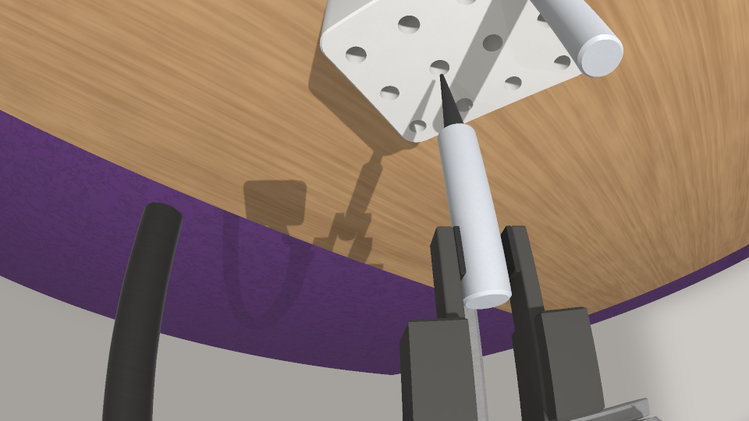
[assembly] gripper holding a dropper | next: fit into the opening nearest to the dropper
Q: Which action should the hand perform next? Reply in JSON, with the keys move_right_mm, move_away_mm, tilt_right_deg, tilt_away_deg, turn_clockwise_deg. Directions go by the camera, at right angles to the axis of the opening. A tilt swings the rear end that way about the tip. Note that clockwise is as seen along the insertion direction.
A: {"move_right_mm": -0.1, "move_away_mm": 0.0, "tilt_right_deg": 0, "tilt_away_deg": 0, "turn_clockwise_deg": 0}
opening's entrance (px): (439, 68)
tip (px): (441, 75)
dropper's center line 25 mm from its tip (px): (450, 110)
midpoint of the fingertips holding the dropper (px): (477, 235)
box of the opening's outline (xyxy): [429, 60, 449, 76]
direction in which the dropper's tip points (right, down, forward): [-0.02, -0.84, 0.55]
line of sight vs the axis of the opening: 36.4°
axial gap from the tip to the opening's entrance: 6.0 mm
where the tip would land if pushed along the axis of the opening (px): (439, 68)
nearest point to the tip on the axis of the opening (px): (441, 75)
